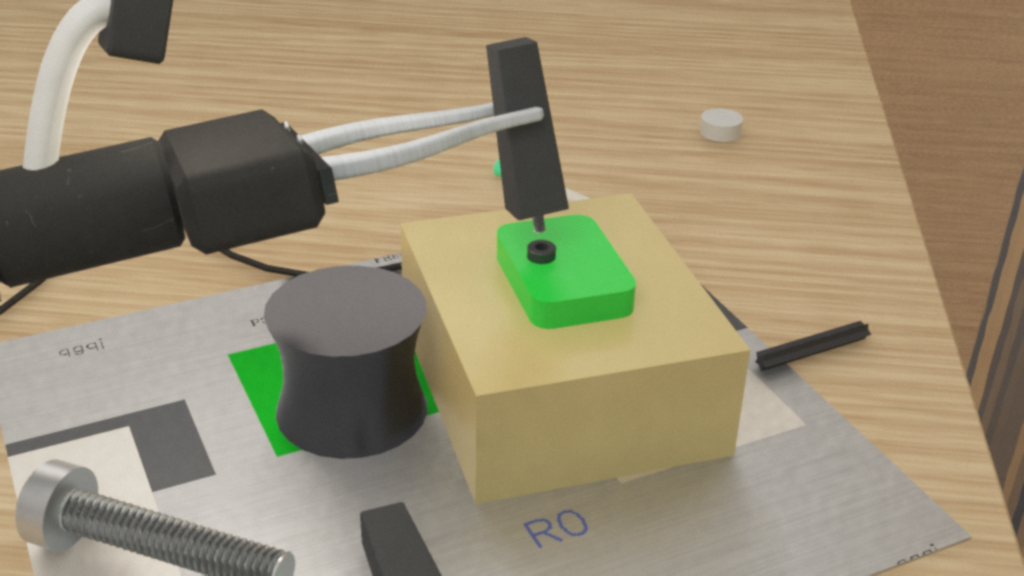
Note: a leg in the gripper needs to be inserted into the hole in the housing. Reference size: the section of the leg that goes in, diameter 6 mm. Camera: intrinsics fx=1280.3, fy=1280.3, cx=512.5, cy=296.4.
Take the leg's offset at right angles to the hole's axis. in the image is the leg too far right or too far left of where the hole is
too far left
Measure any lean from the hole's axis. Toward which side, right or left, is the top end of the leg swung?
left
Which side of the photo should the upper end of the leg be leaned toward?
The right.
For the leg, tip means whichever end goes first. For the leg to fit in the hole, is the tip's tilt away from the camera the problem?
No
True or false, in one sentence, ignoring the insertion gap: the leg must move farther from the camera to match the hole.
False, it must not move farther from the camera.
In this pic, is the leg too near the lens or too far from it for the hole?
Too far
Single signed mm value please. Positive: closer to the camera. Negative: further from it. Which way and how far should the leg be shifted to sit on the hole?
3
